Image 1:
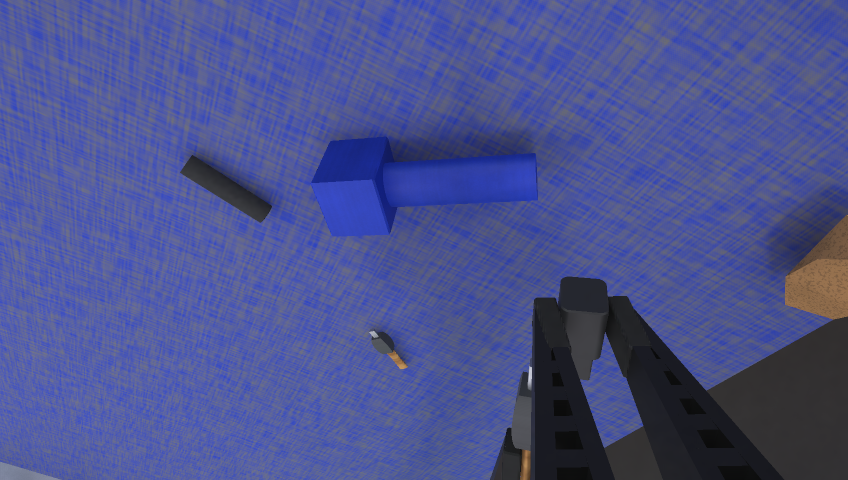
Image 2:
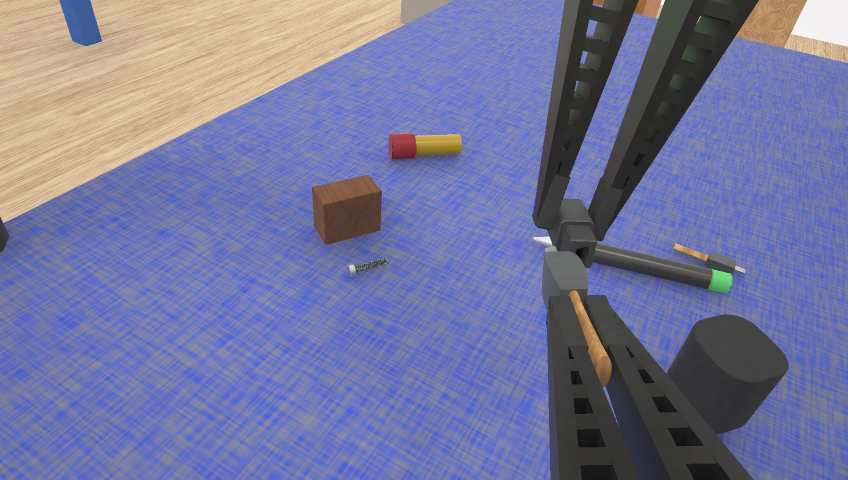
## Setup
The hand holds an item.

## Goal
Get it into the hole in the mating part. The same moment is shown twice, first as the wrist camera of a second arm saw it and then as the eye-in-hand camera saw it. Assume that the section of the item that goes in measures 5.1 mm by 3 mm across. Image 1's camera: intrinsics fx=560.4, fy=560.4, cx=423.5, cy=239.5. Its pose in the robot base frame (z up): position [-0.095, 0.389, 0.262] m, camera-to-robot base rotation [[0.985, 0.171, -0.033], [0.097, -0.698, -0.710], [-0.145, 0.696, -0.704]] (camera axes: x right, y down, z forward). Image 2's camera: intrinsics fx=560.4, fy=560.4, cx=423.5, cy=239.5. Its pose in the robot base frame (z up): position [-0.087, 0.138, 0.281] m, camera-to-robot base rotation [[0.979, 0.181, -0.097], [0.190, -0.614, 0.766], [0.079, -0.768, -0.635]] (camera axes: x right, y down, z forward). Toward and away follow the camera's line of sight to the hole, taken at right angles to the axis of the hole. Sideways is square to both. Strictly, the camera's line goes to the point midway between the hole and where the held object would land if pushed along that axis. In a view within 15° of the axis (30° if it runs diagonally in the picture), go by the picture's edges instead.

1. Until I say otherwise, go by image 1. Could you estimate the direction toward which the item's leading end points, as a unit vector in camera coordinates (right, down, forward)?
[-0.03, -0.87, -0.50]

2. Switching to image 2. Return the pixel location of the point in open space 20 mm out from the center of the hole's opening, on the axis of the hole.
[599, 295]

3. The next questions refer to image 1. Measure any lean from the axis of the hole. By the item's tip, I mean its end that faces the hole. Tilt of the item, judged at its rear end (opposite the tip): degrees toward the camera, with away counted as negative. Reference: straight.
5.4°

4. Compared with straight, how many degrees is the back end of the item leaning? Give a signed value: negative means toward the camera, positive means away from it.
-5.4°

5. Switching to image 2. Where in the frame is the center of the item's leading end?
[549, 253]

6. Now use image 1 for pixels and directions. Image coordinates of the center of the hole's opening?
[573, 365]

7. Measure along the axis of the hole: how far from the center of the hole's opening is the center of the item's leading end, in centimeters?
0.04 cm

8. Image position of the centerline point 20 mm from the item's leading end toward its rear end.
[530, 417]

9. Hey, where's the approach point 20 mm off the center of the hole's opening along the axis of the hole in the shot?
[565, 414]

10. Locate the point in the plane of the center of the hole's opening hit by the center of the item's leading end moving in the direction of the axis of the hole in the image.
[535, 361]

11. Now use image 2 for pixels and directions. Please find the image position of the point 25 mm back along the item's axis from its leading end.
[569, 298]

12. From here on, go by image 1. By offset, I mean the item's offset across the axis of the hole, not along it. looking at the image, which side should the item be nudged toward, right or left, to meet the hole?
right

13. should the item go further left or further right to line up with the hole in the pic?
further right

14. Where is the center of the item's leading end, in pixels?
[535, 362]

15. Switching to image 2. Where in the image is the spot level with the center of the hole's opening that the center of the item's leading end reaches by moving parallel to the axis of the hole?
[549, 252]

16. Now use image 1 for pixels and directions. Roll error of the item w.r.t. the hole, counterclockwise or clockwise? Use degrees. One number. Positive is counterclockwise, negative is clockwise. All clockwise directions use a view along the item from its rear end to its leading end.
4.1

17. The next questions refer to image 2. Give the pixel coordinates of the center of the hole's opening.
[581, 254]

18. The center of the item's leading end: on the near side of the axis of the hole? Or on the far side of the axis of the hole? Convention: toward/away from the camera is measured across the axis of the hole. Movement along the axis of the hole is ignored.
near side

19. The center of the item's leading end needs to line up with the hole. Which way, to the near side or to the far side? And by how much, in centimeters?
0.46 cm to the far side
